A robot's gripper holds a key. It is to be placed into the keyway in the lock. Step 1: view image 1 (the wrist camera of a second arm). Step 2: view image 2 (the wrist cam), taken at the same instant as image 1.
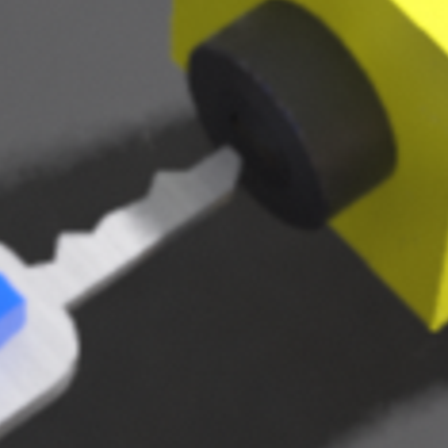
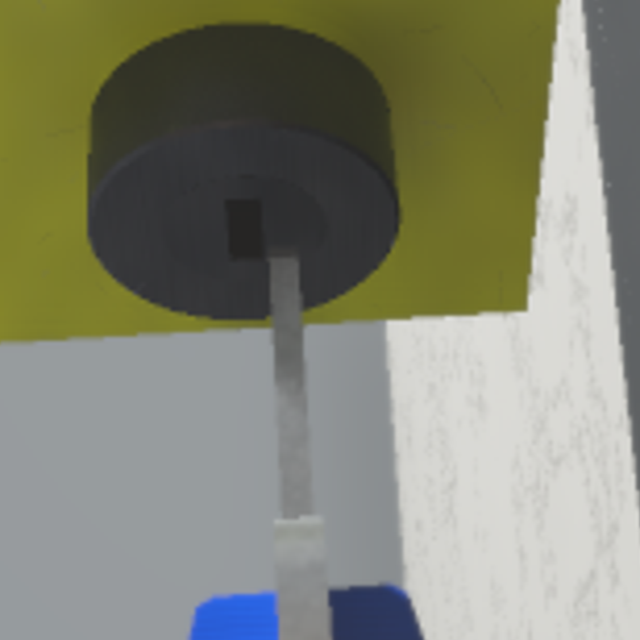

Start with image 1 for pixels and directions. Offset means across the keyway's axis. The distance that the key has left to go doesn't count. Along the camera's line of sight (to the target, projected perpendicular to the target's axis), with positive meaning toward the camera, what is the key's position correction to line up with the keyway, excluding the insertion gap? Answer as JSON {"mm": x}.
{"mm": 3}
